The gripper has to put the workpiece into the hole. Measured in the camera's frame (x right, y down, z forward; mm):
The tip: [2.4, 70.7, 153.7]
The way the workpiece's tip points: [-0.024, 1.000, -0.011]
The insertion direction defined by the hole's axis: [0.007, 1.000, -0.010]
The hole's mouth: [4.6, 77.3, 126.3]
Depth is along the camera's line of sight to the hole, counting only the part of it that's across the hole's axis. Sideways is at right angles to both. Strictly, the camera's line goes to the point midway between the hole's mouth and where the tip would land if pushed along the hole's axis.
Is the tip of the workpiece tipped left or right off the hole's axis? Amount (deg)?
2° left
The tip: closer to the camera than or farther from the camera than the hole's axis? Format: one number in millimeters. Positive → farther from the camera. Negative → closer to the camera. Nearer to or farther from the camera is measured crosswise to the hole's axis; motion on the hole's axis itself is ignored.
27.3
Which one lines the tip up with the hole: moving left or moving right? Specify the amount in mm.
2.7 mm right
